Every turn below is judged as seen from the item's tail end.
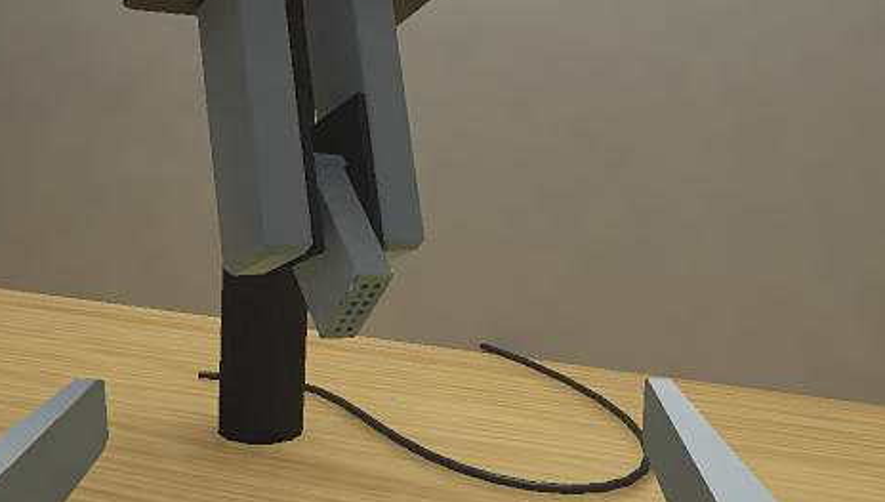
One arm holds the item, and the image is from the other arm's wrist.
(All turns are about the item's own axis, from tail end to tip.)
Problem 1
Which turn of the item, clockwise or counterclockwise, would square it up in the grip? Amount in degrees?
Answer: clockwise, 4.8 deg
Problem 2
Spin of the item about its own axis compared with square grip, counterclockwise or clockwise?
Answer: counterclockwise
